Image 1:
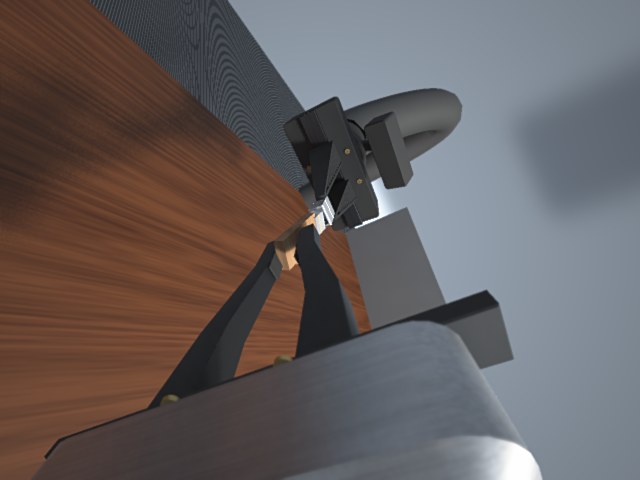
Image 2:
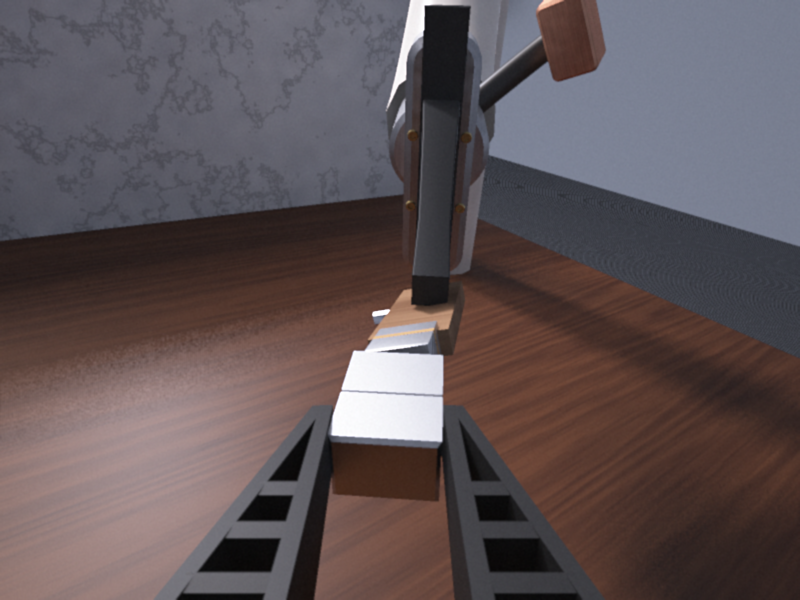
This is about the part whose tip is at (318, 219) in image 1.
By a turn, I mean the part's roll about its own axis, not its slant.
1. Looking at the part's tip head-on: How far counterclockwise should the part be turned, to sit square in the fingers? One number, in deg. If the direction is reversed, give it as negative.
-16.7

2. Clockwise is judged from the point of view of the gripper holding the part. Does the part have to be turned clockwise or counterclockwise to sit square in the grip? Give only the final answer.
counterclockwise

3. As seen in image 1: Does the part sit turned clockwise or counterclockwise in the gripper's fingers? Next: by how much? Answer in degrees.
clockwise, 16.7 deg

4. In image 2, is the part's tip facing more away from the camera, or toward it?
toward
